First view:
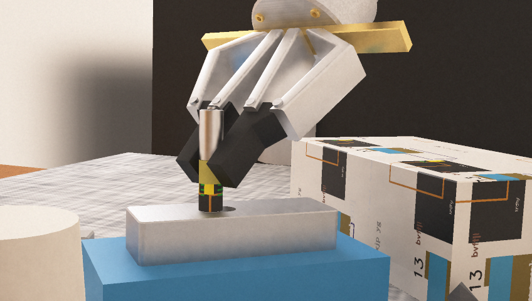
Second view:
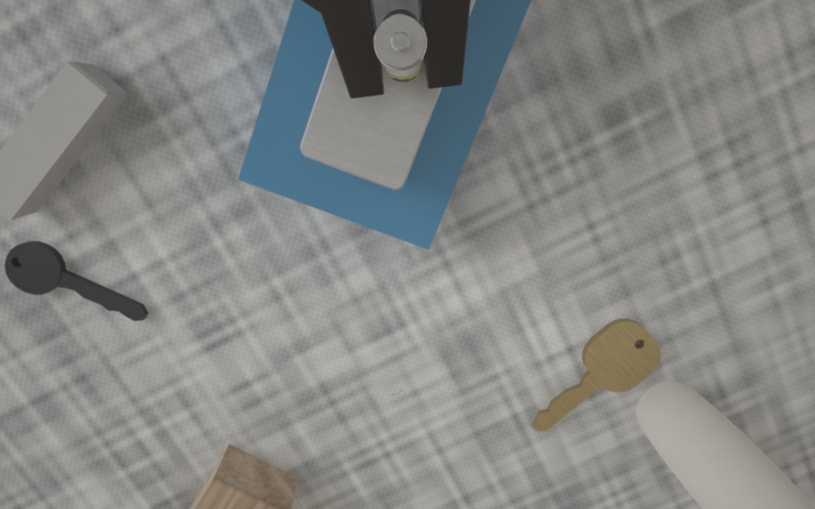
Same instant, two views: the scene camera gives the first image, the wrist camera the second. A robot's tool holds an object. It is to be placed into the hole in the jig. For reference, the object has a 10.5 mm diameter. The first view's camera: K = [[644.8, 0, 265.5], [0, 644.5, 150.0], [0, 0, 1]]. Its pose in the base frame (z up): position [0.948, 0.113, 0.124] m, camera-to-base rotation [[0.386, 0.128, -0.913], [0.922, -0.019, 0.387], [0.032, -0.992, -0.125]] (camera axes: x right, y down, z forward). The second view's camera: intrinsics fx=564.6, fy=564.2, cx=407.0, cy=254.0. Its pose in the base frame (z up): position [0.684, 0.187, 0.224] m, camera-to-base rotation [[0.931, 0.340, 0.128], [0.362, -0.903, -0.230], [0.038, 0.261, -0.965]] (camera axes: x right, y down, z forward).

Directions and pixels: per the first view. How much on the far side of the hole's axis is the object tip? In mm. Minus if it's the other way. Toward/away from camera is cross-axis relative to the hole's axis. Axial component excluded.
-5.4
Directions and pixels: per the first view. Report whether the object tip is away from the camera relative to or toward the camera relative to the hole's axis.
Toward
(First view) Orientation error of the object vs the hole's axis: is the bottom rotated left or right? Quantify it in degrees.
Right, 1 degree
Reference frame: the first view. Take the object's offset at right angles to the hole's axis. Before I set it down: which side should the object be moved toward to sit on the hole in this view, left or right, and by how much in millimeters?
Right, 5.7 millimeters
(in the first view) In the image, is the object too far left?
Yes
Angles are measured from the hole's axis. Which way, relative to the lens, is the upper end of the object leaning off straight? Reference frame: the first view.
Away from the lens
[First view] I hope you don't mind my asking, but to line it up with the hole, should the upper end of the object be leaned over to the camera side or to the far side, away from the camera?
Camera side
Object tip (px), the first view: [210, 210]
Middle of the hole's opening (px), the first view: [223, 208]
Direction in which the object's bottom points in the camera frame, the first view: [-0.02, 1.00, 0.08]
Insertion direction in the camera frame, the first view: [-0.03, 0.99, 0.13]
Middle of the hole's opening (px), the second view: [400, 31]
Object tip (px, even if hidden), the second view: [402, 61]
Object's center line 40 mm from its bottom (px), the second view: [400, 44]
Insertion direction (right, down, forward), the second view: [-0.04, -0.26, 0.96]
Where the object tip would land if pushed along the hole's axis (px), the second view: [402, 62]
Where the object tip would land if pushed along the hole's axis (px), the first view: [210, 211]
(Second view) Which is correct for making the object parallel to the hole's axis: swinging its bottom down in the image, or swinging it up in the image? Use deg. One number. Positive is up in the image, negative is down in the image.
1
